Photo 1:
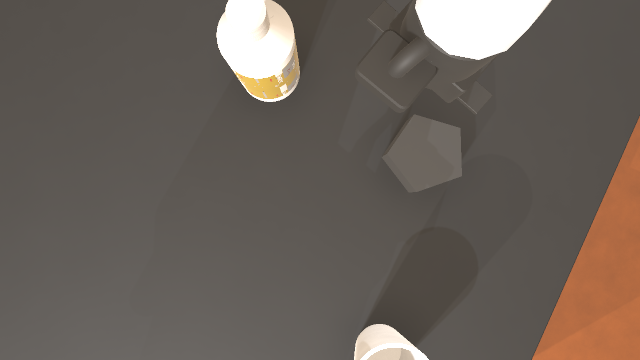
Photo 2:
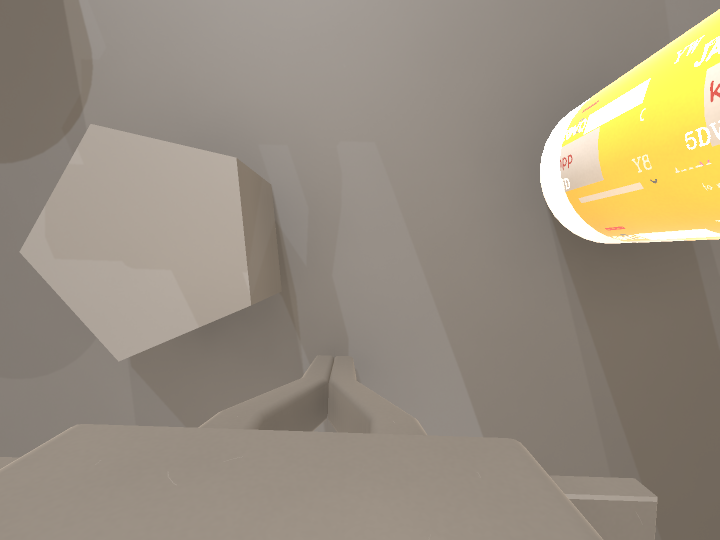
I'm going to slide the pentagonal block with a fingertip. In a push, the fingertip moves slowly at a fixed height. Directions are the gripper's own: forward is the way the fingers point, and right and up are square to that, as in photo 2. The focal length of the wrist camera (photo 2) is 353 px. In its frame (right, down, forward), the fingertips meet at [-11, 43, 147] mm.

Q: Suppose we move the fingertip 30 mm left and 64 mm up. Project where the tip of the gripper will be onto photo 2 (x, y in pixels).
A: [264, 216]

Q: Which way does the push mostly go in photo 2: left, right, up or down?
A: up

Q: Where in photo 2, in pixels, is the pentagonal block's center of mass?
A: [178, 243]

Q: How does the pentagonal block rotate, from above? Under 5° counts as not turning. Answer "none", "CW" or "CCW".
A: CCW

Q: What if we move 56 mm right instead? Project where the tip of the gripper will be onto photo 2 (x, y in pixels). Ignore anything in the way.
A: [467, 378]
